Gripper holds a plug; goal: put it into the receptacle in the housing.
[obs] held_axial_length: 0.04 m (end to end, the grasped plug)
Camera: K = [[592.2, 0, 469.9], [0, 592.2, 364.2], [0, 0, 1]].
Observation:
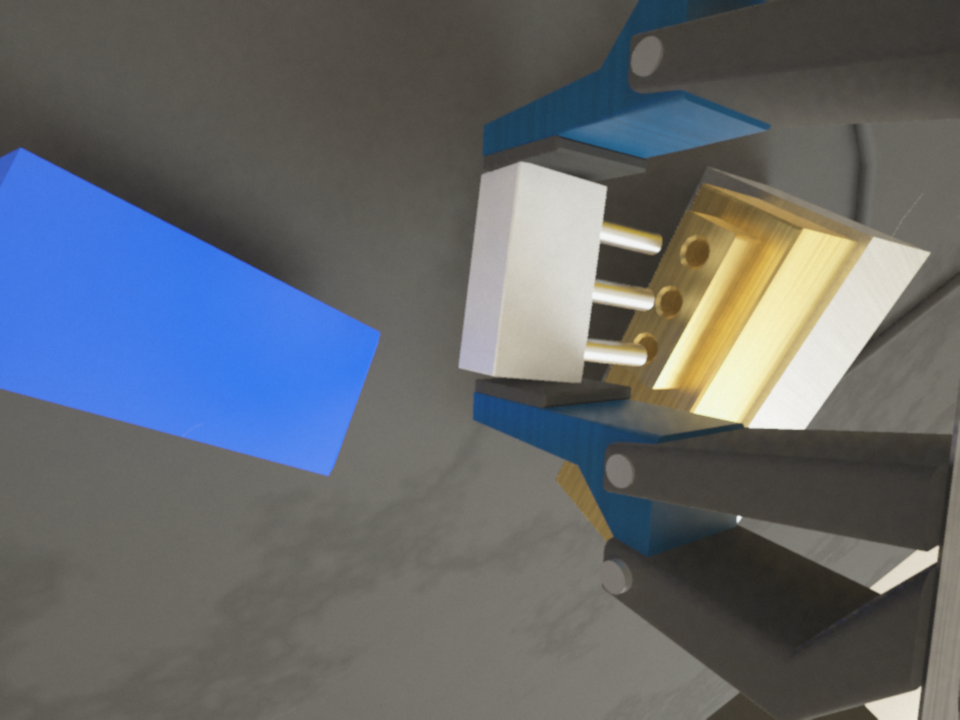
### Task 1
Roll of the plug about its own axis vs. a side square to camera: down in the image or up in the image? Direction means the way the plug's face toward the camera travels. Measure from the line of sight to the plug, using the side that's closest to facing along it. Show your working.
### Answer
Across its leading end, its midline runs from x=637, y=365 to x=654, y=233
Square to the camera, that would run from x=631, y=363 to x=661, y=233
So it's rolled about 7° up in the image
So: Up
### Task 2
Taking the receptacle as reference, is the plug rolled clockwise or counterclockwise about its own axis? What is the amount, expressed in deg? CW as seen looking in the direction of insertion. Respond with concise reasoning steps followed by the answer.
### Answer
Across its leading end, its midline runs from x=637, y=365 to x=654, y=233
Matched to the receptacle, that would run from x=617, y=355 to x=677, y=238
So it's rolled about 27° counterclockwise
So: Counterclockwise, 27°
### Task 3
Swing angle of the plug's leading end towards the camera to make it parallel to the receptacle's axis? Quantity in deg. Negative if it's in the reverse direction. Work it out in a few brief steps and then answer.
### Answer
If it were straight, the plug would be seen about 40° from end-on
It's seen about 45° from end-on
Its rear end leans 45 - 40 = 5° farther from the camera, so its leading end points closer to the camera
So: -5
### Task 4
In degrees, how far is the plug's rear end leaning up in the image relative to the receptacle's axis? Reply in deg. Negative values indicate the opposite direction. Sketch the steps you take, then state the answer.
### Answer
Leading end at x=645, y=299
30 mm back along its center line: x=533, y=279
If it were straight, that would be at x=538, y=289
The difference has a component of 9.5 px up in the image
At about 5.37 px/mm, that's 9.5 / 5.37 = 1.8 mm
Its rear end leans asin(1.8 / 30) = 3° that way, so its leading end points down in the image
So: 3
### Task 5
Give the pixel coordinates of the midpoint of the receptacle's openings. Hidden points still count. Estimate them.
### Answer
x=668, y=302
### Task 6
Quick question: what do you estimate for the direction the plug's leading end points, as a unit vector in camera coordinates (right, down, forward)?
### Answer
[0.86, 0.08, 0.50]
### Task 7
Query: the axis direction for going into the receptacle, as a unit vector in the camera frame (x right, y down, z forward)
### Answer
[0.83, 0.01, 0.55]
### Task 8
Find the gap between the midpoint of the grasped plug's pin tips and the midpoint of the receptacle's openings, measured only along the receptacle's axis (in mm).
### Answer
7.4 mm
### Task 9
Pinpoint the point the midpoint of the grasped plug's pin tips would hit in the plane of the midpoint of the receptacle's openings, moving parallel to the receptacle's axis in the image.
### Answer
x=668, y=302
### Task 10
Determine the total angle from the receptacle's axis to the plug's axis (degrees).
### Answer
5°
